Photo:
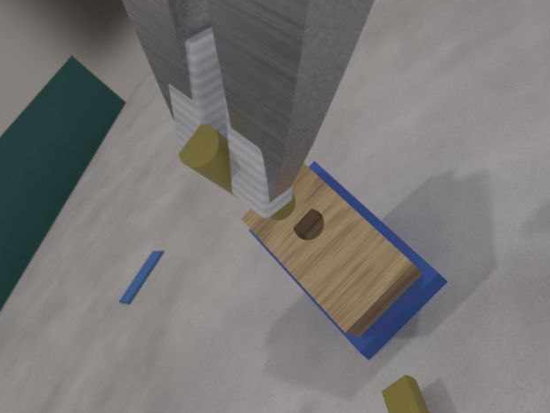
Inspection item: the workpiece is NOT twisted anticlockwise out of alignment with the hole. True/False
False

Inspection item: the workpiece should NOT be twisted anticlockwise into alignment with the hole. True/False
True

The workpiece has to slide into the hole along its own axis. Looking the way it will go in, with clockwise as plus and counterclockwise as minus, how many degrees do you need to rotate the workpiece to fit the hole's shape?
+7°
